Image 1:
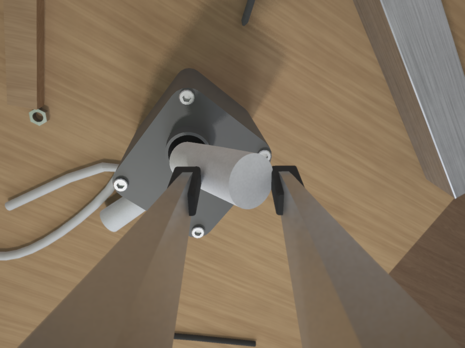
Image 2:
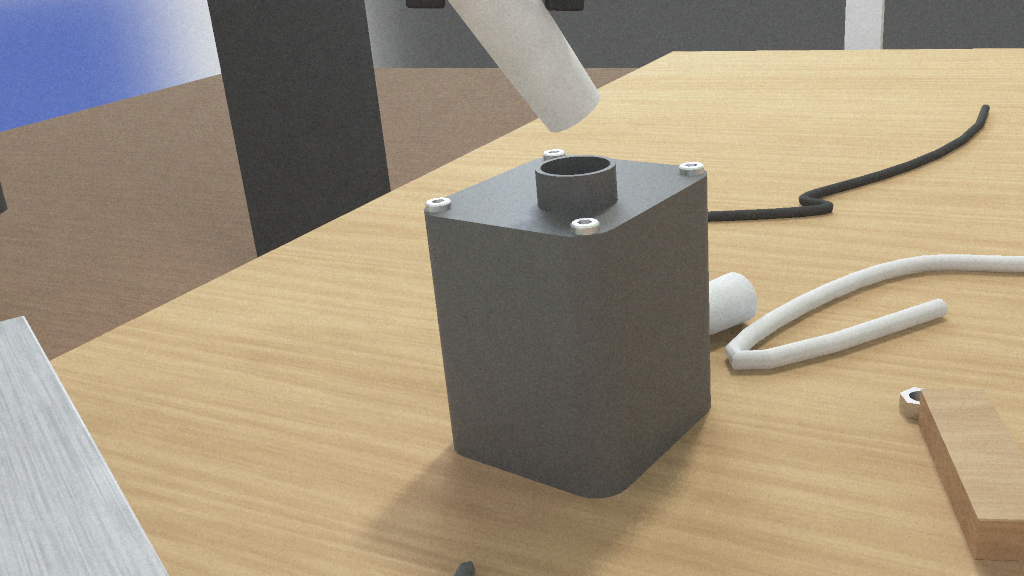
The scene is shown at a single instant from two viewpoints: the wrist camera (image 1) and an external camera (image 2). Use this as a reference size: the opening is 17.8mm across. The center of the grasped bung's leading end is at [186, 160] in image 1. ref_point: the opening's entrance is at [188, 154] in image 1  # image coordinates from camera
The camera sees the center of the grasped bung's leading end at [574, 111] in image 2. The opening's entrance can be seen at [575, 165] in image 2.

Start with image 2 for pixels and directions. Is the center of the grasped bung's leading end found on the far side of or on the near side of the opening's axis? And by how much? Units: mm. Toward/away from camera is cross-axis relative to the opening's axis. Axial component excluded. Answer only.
Near side, 2.4 mm
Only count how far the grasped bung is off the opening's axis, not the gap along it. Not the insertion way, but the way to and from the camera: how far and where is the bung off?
2.4 mm too close to the camera
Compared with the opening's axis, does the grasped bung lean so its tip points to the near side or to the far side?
Far side
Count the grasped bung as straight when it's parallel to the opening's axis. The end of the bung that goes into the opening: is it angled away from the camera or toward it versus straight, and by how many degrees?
Away from the camera, 12°
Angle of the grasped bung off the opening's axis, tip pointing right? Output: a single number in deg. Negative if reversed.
29
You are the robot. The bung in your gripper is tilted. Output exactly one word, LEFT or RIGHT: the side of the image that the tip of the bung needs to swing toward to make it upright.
LEFT
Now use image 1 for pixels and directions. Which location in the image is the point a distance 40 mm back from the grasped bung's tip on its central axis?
[247, 180]
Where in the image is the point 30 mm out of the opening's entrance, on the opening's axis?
[187, 182]
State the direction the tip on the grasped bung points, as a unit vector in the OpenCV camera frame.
[-0.59, -0.18, 0.79]
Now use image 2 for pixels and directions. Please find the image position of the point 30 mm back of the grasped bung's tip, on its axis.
[504, 12]
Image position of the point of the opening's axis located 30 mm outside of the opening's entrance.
[567, 44]
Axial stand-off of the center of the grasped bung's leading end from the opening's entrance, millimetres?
14.1 mm
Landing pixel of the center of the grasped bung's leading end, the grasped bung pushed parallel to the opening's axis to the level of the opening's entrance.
[577, 167]
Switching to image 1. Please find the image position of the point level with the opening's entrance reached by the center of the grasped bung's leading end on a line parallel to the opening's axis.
[187, 149]
